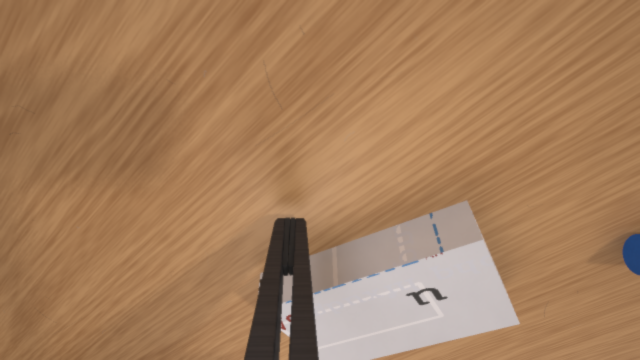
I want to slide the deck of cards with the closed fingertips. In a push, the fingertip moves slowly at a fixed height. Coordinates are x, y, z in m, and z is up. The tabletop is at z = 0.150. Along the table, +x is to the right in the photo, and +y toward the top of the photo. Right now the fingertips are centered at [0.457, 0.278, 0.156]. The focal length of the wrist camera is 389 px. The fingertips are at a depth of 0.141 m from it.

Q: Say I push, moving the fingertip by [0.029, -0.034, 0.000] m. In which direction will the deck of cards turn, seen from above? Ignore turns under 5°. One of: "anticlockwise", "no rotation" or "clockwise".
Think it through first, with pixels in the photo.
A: The push goes from [290, 222] to [364, 276].
In the photo, it goes mostly right.
The center of mass is at [388, 298]. Projected to the push's height, it's at [387, 291].
The push's line passes through the center of mass.
Pushing right, through the center of mass, slides it with almost no turn.
Answer: no rotation
